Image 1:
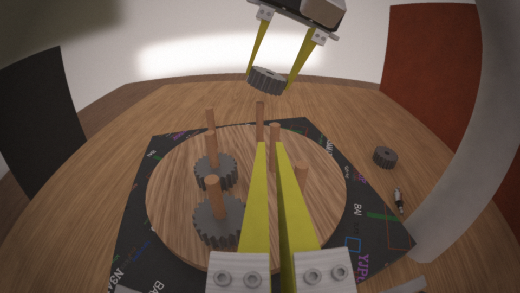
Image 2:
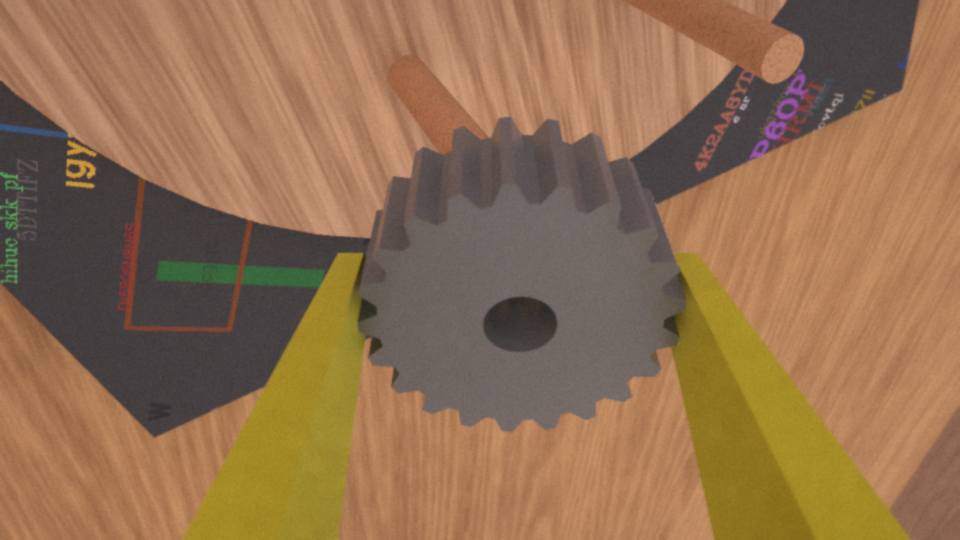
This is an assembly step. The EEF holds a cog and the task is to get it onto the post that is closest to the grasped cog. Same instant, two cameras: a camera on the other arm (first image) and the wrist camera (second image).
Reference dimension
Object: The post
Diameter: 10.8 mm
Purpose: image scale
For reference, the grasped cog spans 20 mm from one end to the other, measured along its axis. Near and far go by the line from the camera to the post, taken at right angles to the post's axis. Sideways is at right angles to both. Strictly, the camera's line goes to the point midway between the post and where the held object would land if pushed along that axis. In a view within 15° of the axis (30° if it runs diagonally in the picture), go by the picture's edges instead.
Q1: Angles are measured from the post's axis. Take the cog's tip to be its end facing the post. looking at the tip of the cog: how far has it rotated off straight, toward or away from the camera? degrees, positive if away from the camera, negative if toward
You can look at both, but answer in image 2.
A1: +12°

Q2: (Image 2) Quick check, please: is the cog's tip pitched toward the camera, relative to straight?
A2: No

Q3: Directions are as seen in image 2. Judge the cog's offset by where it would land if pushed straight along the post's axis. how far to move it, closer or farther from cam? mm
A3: farther, 4.3 mm

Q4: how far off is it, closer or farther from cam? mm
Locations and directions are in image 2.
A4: closer, 4.3 mm

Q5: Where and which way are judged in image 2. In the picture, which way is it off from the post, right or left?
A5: left

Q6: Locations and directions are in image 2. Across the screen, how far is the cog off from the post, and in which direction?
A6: 4.2 mm to the left

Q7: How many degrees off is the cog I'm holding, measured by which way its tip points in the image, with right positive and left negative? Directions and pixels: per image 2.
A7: 18°

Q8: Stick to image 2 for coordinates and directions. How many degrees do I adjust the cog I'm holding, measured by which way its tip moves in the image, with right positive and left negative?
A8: -18°

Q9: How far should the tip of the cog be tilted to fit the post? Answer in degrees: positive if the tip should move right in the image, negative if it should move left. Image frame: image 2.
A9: -18°
